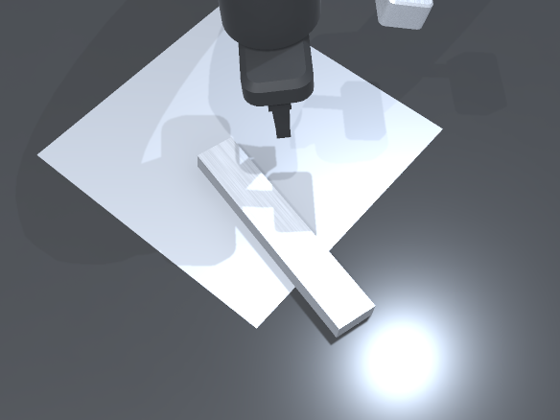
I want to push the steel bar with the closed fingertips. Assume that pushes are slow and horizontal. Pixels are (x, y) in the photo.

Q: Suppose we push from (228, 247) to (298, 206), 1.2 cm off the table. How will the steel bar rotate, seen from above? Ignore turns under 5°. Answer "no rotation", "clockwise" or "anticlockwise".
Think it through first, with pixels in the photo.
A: In the photo, it goes mostly right.
The center of mass is at (280, 231).
The push's line passes above the center of mass.
Pushing right, above the center of mass, turns it clockwise.
Answer: clockwise
